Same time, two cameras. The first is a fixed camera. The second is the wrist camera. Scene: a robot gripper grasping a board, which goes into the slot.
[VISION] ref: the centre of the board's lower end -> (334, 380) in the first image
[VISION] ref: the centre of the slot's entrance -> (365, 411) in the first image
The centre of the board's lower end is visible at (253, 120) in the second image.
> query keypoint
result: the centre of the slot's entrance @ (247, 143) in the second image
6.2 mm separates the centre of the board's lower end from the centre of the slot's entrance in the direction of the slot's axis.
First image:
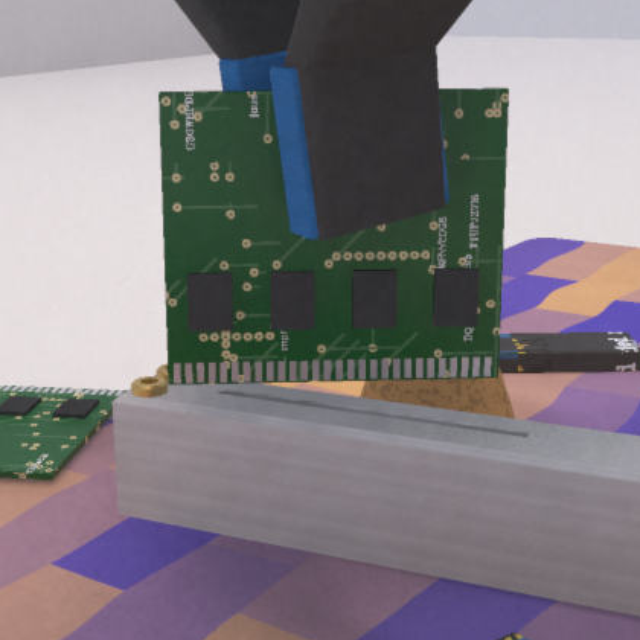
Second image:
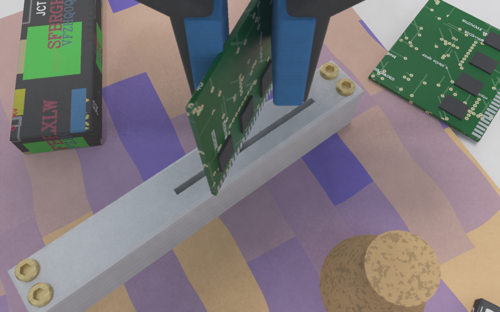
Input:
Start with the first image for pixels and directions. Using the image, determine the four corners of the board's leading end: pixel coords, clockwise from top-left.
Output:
(173, 382), (491, 375), (493, 378), (173, 385)
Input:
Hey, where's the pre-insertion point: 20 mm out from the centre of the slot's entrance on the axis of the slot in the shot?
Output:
(365, 302)
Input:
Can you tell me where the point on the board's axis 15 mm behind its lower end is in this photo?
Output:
(334, 297)
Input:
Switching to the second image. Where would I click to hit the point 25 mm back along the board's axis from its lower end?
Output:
(251, 75)
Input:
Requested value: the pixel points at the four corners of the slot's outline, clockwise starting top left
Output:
(174, 189), (310, 97), (314, 101), (178, 194)
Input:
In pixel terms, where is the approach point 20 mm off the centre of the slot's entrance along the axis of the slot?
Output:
(247, 112)
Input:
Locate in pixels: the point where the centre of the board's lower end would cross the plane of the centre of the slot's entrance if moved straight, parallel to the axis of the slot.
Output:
(253, 129)
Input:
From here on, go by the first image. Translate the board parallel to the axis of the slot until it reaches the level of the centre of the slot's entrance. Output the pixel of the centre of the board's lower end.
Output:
(334, 413)
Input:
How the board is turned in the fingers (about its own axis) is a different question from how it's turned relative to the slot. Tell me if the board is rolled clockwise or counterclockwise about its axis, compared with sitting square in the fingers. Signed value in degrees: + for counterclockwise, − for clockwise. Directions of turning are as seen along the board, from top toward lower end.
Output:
-25
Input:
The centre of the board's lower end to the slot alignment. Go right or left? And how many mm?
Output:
5.5 mm right
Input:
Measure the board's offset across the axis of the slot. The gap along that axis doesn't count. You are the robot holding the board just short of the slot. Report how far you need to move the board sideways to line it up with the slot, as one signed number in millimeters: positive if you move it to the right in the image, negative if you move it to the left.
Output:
+5.5 mm
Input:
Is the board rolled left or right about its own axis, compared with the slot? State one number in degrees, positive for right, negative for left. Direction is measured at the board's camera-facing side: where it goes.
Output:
28
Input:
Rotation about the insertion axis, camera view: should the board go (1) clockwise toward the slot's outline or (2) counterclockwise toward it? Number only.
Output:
1
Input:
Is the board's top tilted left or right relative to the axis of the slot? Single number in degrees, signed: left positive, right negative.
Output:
-1
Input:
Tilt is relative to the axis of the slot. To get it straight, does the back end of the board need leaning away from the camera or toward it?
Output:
Away from the camera
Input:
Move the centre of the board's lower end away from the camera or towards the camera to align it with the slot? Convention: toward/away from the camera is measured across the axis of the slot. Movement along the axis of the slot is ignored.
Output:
Away
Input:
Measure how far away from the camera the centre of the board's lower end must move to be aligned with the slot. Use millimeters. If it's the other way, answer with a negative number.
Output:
1.0
